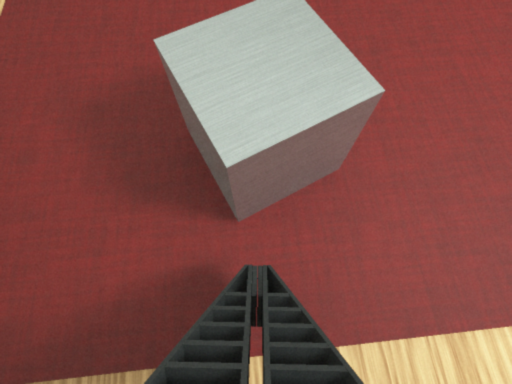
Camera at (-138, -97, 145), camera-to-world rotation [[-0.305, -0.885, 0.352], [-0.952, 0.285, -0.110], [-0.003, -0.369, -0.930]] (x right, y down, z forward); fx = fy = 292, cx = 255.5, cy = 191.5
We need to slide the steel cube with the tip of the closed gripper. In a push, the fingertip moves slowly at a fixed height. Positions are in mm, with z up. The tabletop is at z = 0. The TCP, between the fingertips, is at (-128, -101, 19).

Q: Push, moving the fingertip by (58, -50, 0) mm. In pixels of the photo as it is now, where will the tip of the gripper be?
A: (316, 133)

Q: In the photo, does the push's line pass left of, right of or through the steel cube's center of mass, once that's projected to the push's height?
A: Right of it

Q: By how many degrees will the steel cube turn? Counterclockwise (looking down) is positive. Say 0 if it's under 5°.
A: 27
